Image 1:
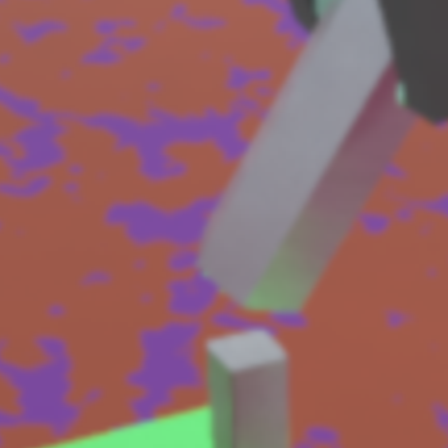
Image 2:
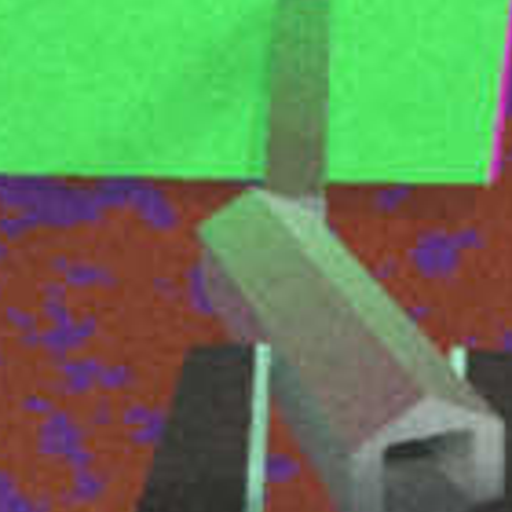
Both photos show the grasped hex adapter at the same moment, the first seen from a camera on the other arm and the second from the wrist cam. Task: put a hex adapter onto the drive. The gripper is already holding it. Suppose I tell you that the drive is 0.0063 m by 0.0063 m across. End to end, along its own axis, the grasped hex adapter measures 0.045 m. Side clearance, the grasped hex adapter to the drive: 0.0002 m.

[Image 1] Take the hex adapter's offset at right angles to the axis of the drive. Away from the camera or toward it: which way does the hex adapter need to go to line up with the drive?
toward
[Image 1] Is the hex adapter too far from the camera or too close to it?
Too far from the camera, by 3.9 mm.
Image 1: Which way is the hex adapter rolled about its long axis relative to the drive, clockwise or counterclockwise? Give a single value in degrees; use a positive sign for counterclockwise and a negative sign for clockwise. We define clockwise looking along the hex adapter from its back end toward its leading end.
0
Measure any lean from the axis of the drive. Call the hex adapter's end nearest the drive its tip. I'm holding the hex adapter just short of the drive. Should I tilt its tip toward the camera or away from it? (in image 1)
Toward the camera.
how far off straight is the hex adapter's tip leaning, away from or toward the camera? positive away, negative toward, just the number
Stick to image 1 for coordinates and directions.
+10°
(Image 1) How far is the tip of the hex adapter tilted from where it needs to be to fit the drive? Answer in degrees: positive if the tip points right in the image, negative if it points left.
-26°
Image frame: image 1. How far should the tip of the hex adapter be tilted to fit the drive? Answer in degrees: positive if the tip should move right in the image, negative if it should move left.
+26°
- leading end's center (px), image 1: [249, 272]
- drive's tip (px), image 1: [246, 349]
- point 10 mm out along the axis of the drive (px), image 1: [244, 259]
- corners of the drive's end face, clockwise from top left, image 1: [205, 342], [262, 328], [289, 356], [231, 371]
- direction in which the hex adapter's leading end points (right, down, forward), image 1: [-0.47, 0.67, 0.58]
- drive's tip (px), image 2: [293, 220]
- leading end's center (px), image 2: [256, 249]
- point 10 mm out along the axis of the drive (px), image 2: [289, 289]
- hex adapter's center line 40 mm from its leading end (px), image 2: [401, 441]
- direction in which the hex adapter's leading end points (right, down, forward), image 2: [-0.31, -0.42, 0.85]
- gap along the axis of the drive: 0.66 cm
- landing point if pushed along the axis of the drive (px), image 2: [259, 204]
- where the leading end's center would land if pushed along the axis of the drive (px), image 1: [251, 330]
